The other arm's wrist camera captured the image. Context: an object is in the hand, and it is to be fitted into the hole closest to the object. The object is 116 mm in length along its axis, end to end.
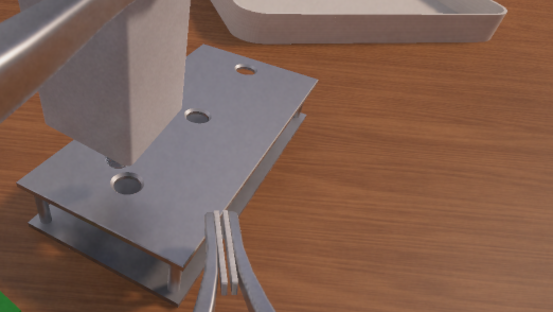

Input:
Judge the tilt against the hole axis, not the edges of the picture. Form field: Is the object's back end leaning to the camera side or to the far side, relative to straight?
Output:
The back end leans 11° to the camera side.

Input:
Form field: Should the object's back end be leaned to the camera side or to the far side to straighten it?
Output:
The back end should be leaned 11° to the far side.

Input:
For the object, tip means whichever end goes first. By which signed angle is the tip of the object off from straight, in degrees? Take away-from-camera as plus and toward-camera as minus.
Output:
+11°

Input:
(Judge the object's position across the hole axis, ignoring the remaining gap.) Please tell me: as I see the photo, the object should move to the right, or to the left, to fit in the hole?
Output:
To the right

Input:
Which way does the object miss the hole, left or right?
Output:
left

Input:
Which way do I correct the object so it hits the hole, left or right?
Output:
right
